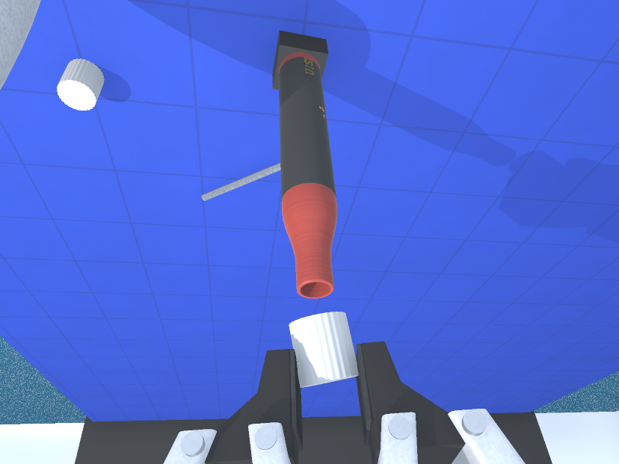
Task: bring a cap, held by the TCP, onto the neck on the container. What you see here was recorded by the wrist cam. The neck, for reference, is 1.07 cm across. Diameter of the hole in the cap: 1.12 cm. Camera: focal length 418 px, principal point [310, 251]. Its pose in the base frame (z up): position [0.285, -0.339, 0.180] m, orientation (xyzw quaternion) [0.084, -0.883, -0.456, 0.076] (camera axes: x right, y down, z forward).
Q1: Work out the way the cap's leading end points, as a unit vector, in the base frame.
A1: [0.19, -0.23, -0.95]

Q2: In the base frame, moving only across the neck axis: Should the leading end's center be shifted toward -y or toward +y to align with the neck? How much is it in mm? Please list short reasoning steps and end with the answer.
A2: Move to the right ≈ 0.0 mm, along [-0.97, -0.26, 0.00]
Move away from the viewer ≈ 3.7 mm, along [-0.26, 0.97, 0.00]
y: 0.0 × -0.26 + 3.7 × 0.97 = 3.6 mm
Answer: 3.6 mm +y

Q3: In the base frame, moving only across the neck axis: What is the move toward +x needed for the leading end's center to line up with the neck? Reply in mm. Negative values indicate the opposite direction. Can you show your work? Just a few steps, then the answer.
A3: Move to the right ≈ 0.0 mm, along [-0.97, -0.26, 0.00]
Move away from the viewer ≈ 3.7 mm, along [-0.26, 0.97, 0.00]
x: 0.0 × -0.97 + 3.7 × -0.26 = -1.0 mm
Answer: -1.0

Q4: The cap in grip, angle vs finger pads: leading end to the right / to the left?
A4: left

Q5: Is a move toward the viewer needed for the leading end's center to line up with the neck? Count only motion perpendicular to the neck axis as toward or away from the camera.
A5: no

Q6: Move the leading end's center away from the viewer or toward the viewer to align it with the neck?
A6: away

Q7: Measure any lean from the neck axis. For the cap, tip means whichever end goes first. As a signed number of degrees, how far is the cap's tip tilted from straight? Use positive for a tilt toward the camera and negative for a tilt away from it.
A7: +16°

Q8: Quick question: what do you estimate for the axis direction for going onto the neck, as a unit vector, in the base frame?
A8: [0.00, 0.00, -1.00]

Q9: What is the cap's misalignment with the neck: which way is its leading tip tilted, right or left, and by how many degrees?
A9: Left, 7 degrees

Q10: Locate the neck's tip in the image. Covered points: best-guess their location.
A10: [315, 289]

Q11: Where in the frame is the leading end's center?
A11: [317, 319]

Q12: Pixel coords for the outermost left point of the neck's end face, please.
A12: [296, 291]

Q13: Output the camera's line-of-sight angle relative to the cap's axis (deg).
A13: 80

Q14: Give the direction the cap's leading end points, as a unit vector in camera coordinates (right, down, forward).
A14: [-0.19, -0.93, 0.32]

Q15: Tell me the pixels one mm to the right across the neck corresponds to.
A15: 3.5

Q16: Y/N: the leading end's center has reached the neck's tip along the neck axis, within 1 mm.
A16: no

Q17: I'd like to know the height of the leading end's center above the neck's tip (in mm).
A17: 11.0

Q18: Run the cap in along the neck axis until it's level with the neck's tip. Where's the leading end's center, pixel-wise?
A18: [314, 283]

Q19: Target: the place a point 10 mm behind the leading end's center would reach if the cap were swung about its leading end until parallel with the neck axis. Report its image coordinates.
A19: [320, 355]

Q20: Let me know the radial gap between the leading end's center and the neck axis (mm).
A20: 3.7
